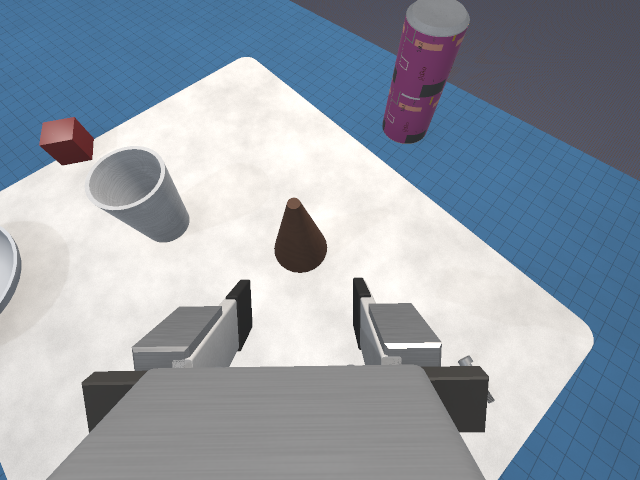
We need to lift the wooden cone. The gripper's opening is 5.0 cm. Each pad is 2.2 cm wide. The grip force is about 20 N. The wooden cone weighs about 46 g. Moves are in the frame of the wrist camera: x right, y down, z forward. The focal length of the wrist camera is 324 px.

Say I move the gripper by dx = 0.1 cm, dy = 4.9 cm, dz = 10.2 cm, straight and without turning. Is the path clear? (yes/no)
yes

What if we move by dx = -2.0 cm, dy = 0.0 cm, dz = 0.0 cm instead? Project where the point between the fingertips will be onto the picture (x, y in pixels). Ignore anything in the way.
(261, 302)

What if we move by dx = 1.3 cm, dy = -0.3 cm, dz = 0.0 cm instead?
(329, 296)
